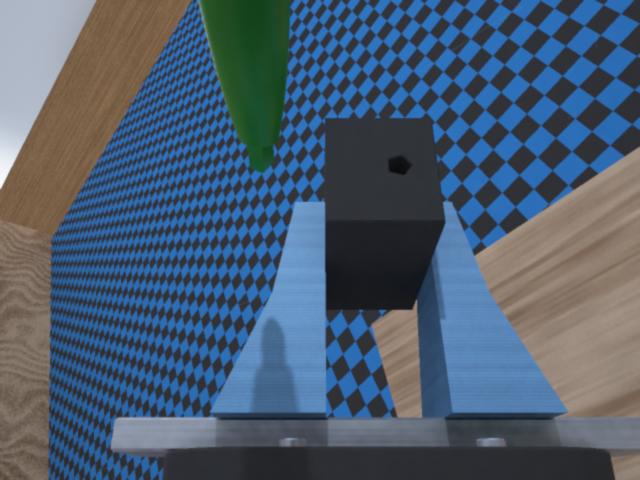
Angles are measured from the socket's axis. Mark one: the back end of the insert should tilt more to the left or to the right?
left

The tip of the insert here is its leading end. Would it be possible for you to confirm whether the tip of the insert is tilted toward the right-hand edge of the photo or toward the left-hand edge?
It is tilted toward the left-hand edge.

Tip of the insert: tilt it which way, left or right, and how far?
3° to the right

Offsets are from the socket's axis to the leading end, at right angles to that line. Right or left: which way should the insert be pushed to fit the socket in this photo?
It should be pushed to the right.

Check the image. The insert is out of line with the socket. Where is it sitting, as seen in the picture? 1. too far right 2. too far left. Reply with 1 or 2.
2

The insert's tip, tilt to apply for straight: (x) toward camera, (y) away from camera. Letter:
x

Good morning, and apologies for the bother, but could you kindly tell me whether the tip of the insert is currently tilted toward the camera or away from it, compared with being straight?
Away

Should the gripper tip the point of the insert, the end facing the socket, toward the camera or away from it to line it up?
Toward the camera

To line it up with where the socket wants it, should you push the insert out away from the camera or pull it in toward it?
Push out

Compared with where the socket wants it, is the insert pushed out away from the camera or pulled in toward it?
Pulled in
